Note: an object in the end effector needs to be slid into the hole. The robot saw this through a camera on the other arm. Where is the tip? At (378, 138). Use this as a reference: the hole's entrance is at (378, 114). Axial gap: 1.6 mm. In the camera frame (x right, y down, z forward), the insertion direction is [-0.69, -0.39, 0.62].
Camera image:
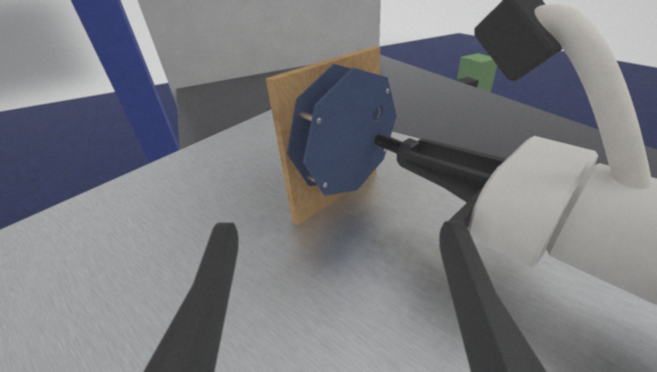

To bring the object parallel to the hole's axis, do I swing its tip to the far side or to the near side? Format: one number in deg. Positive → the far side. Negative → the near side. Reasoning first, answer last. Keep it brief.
If it were straight, the object would be seen about 56° from end-on
It's seen about 55° from end-on
Its back end leans 56 - 55 = 1° to the near side, so its tip points to the far side
Answer: -1
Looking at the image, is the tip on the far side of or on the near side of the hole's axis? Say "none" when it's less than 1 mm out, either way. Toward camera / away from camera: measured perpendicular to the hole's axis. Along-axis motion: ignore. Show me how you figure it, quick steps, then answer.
Tip at (378, 138), hole at (378, 114)
Gap along the axis ≈ 1.6 mm
Pushed straight in, it lands at (376, 138)
Its miss has a component of 7.0 px to the far side
Scale that way ≈ 0.64 px/mm
Offset = 7.0 / 0.64 = 10.9 mm
Answer: far side
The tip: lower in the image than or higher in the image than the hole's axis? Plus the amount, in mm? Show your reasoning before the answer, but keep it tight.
Tip at (378, 138), hole at (378, 114)
Gap along the axis ≈ 1.6 mm
Pushed straight in, it lands at (376, 138)
Its miss has a component of 23.4 px toward the bottom of the picture
Scale that way ≈ 1.15 px/mm
Offset = 23.4 / 1.15 = 20.3 mm
Answer: lower, 20.3 mm
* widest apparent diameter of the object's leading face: 13 px
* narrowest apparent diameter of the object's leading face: 7 px
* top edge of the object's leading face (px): (380, 132)
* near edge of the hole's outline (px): (374, 112)
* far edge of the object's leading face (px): (381, 139)
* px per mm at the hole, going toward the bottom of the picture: 1.2
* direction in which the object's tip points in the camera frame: [-0.66, -0.41, 0.63]
